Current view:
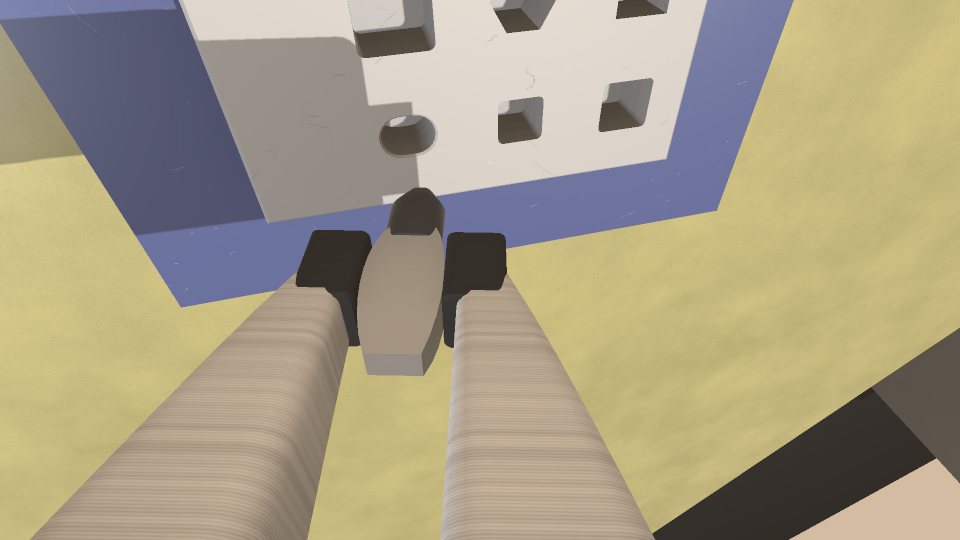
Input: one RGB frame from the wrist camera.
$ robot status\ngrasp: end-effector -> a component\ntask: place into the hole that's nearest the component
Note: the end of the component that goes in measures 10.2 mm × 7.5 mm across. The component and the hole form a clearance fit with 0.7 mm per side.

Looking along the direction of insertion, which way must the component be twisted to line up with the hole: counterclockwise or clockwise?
counterclockwise
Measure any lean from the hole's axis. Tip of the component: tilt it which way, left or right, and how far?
14° to the left
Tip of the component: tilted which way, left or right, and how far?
14° to the right
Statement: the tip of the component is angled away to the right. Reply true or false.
true
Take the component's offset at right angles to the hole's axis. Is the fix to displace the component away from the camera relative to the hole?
No
